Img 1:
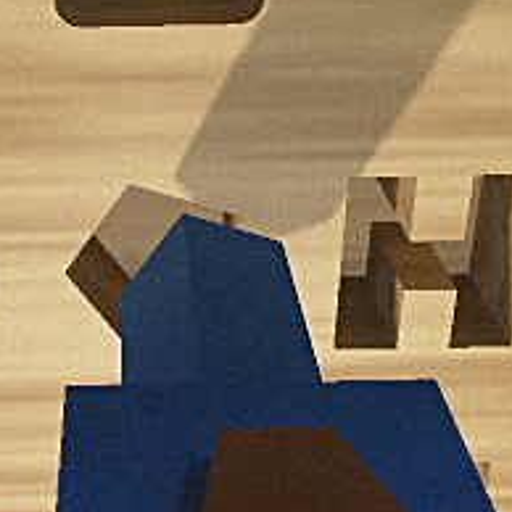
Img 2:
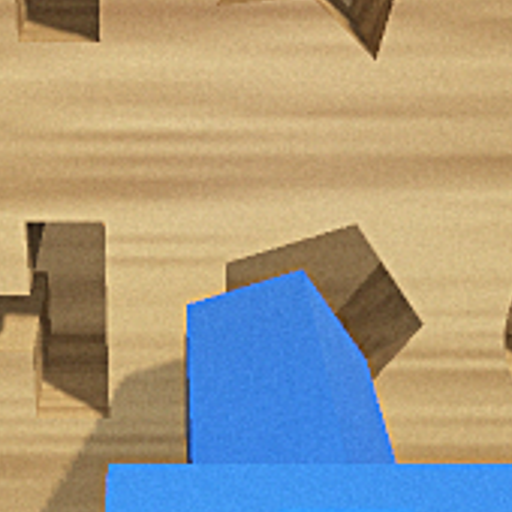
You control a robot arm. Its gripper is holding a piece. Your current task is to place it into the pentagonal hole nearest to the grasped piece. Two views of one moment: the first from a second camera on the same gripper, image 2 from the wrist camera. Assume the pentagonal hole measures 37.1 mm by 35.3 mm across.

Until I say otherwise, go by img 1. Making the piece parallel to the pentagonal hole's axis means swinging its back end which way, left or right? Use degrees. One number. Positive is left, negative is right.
0

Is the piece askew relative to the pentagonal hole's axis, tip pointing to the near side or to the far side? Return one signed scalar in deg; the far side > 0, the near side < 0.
0

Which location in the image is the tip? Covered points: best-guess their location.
(208, 291)

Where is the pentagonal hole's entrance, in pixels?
(160, 270)

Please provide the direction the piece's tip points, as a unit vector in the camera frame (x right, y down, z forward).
[0.00, -0.55, 0.84]

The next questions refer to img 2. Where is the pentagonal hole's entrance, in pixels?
(313, 324)

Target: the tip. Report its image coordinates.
(266, 359)

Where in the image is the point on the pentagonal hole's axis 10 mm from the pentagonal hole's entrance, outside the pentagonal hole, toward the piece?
(319, 348)

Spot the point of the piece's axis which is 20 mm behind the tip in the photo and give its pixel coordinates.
(274, 414)

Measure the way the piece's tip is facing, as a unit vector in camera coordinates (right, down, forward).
[0.00, -0.55, 0.84]

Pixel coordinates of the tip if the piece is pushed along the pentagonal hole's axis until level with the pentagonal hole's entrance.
(262, 329)

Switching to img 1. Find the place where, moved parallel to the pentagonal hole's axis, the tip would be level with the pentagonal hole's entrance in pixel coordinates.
(205, 265)
